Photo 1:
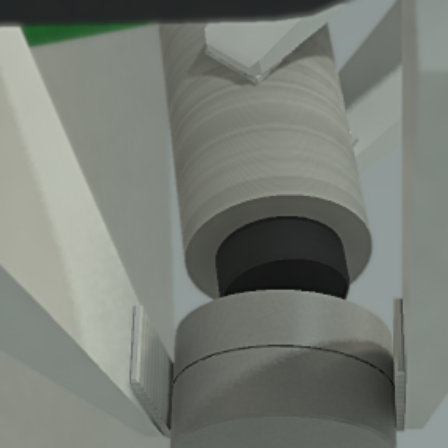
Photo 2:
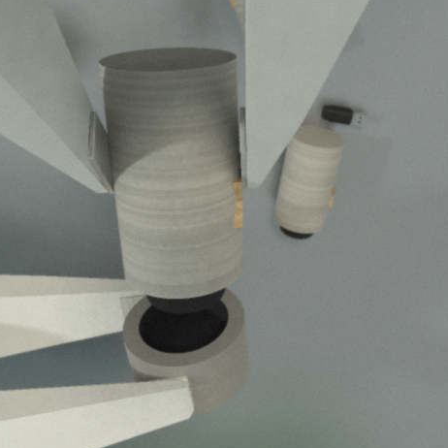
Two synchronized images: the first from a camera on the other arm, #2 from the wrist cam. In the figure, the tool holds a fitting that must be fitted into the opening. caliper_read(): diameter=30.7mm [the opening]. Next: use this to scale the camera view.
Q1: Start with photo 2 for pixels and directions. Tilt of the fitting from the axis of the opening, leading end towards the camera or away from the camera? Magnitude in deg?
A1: 8 degrees towards
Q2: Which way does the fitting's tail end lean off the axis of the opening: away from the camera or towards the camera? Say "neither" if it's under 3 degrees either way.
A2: away
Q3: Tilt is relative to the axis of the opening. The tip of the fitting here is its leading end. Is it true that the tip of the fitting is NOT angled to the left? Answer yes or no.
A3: no
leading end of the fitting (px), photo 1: (286, 297)
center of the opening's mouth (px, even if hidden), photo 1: (285, 344)
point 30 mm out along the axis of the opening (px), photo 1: (286, 215)
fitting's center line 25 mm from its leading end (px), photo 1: (271, 200)
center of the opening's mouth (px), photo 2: (183, 320)
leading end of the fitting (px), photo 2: (186, 292)
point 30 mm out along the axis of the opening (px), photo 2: (170, 251)
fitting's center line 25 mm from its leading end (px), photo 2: (181, 225)
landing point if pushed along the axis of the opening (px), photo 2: (191, 319)
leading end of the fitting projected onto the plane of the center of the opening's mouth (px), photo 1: (286, 350)
